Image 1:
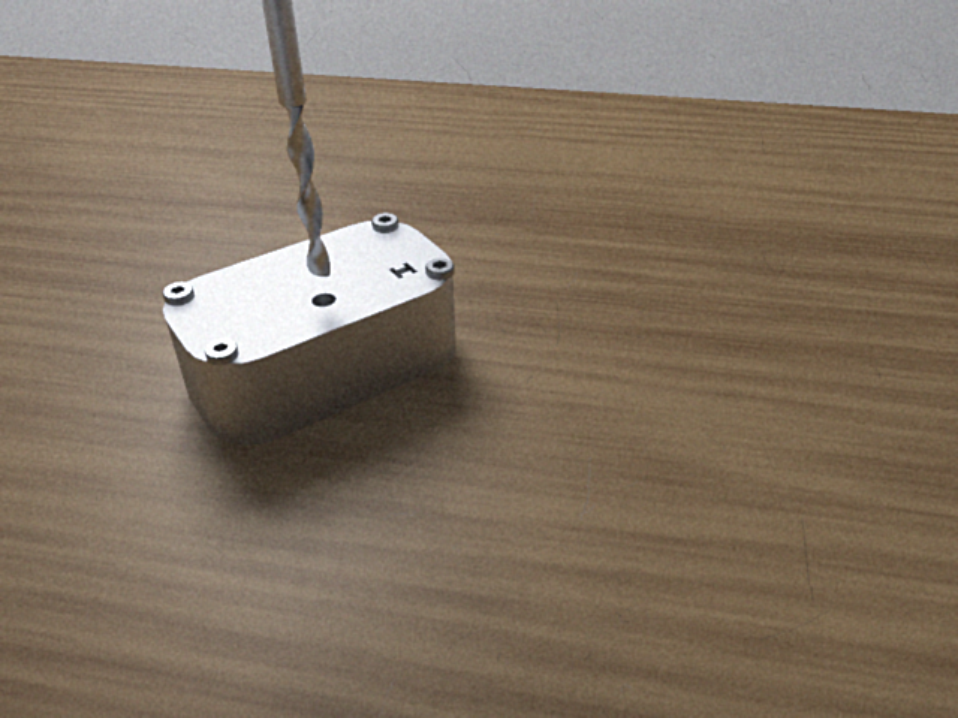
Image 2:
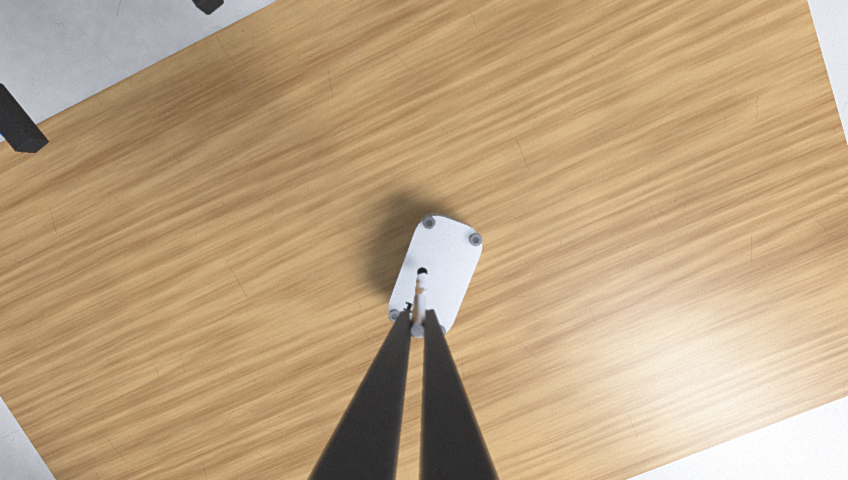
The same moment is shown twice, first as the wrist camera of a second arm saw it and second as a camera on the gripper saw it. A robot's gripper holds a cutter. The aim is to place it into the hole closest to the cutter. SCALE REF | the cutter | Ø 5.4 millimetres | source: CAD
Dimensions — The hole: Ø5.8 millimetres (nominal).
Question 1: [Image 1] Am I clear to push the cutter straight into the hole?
Yes. It's lined up and straight, so slide it straight in.
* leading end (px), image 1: (319,273)
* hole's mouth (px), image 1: (323,299)
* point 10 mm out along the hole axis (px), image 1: (318,262)
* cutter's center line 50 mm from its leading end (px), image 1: (284,50)
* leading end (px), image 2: (421,275)
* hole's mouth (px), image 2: (422,272)
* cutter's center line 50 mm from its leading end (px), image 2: (419,308)
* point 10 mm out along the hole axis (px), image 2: (421,277)
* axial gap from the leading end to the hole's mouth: 7.1 mm
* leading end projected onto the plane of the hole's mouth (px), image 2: (422,272)
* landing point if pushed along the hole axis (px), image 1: (323,299)
